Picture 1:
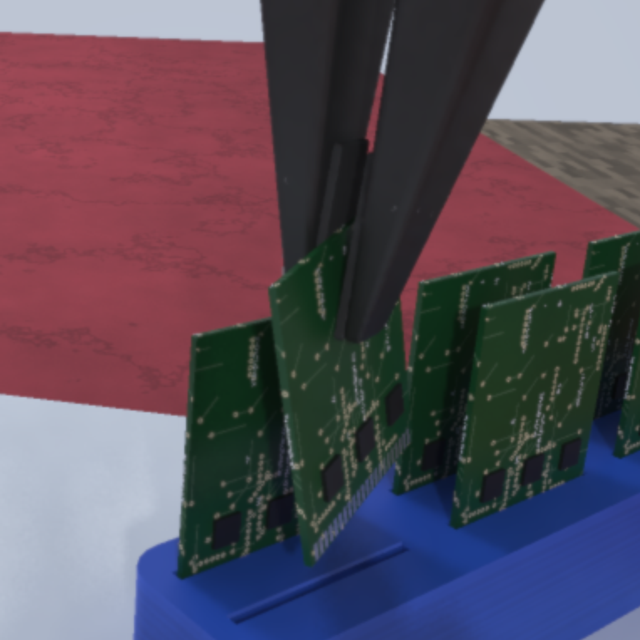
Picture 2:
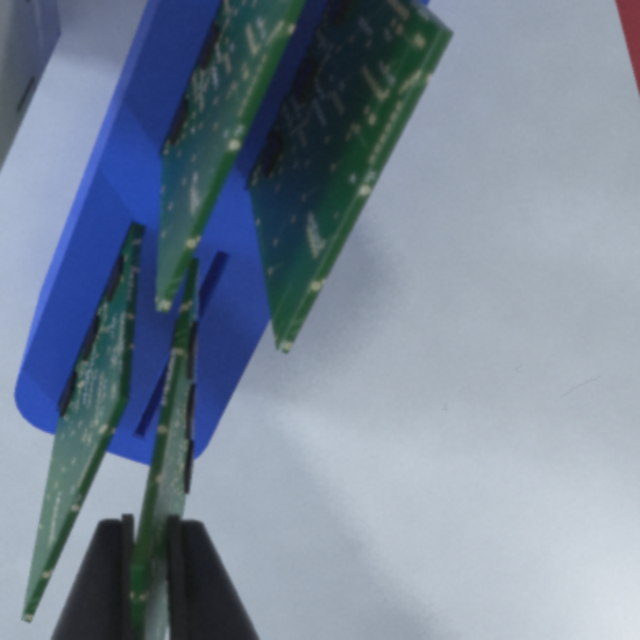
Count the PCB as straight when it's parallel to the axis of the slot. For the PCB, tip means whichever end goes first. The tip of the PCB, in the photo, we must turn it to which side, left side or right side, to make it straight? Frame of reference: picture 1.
left
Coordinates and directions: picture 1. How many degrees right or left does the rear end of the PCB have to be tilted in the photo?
11° right.
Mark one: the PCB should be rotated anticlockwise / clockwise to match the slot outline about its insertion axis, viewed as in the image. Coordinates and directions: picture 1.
clockwise
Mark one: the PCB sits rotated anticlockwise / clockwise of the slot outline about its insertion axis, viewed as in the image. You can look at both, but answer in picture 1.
anticlockwise
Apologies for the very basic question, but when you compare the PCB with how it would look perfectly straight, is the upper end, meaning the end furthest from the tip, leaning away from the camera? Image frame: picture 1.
No
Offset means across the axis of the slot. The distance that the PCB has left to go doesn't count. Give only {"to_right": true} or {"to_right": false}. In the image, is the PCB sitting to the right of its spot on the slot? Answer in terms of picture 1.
{"to_right": true}
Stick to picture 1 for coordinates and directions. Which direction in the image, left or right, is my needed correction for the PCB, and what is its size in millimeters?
Left, 5.4 mm
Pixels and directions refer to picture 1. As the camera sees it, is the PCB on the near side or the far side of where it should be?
the far side
